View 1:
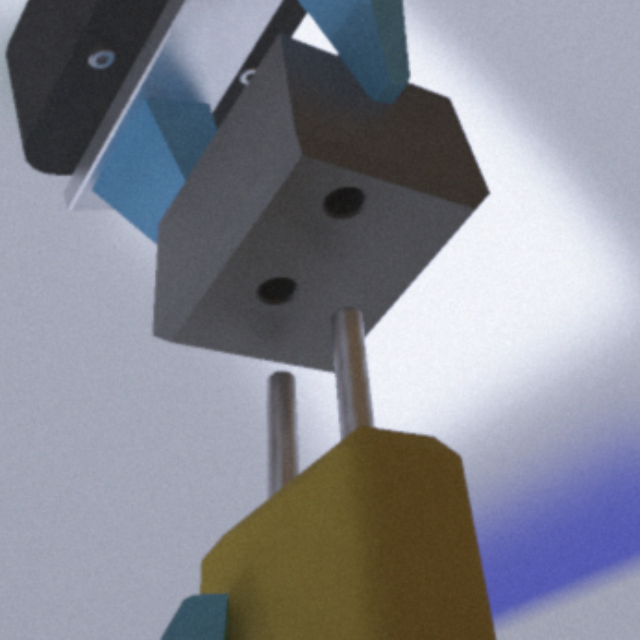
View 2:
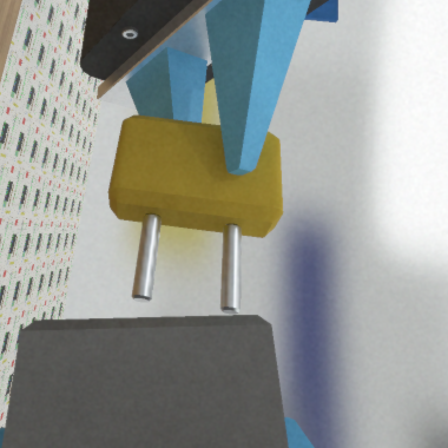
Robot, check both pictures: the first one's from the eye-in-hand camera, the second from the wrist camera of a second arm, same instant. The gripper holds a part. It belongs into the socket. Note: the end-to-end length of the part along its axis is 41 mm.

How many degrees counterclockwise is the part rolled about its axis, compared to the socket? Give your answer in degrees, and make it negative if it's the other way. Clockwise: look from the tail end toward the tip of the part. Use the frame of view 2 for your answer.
1
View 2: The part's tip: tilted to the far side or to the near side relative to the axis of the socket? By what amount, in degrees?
0°
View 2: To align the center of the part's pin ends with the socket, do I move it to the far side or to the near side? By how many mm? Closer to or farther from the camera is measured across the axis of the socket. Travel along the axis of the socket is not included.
Near side, 7 mm
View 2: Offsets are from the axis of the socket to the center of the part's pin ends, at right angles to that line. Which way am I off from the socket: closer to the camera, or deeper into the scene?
Deeper into the scene.
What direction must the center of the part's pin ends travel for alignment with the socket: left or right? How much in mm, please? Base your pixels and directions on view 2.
Left, 13 mm
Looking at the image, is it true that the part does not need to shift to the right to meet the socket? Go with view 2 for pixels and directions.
Yes
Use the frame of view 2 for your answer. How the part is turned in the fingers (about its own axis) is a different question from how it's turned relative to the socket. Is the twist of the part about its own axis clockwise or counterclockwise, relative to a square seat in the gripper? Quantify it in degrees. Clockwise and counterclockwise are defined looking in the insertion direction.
Clockwise, 29°
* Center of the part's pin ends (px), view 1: (312, 346)
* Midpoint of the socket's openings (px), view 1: (310, 248)
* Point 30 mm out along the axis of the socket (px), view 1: (345, 482)
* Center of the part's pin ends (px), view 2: (185, 306)
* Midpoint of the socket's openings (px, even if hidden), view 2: (122, 328)
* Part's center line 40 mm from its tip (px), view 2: (199, 137)
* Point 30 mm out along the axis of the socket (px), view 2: (128, 180)
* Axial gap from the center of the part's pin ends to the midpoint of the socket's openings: 5 mm
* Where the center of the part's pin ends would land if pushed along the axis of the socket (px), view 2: (186, 333)
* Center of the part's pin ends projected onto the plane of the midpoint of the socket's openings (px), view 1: (307, 314)
